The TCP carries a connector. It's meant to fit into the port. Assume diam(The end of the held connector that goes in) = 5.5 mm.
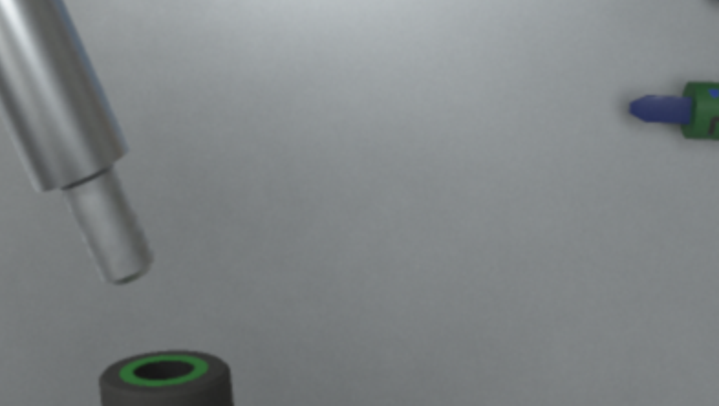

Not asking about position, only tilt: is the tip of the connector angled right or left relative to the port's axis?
right
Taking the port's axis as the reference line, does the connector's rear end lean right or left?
left
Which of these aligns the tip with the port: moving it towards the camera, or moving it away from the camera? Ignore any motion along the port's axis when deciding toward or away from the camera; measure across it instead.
towards
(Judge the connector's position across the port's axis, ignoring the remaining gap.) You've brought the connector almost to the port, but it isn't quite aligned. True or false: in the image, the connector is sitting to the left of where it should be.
True
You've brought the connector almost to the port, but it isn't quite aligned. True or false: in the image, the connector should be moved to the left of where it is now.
False
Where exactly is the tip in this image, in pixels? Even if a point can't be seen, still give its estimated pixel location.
(132, 275)
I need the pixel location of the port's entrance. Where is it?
(163, 370)
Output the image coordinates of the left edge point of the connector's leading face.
(113, 283)
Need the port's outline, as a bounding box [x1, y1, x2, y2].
[132, 360, 194, 381]
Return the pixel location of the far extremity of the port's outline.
(162, 360)
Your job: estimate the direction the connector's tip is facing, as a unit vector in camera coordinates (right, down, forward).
[0.42, 0.90, 0.11]
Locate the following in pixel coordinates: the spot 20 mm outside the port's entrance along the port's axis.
(141, 157)
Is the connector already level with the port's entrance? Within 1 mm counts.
no
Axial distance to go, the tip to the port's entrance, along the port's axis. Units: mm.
9.0 mm
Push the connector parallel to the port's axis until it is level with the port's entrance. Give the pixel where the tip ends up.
(142, 369)
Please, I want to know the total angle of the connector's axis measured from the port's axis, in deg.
18
